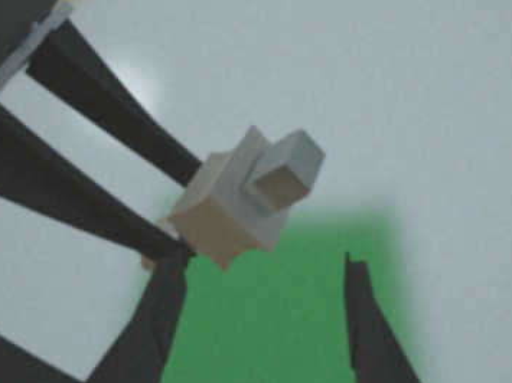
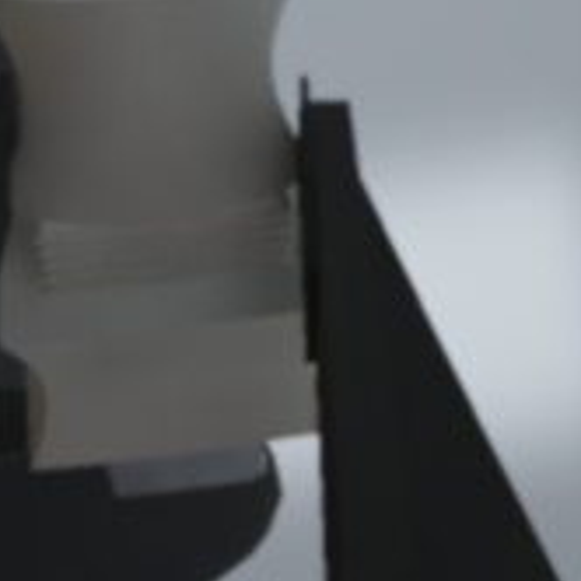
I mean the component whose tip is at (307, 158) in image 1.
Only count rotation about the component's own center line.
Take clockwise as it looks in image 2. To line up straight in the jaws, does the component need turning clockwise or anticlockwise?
clockwise
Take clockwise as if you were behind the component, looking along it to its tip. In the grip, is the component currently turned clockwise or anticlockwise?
anticlockwise
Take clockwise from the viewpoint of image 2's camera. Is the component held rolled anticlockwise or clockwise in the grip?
anticlockwise
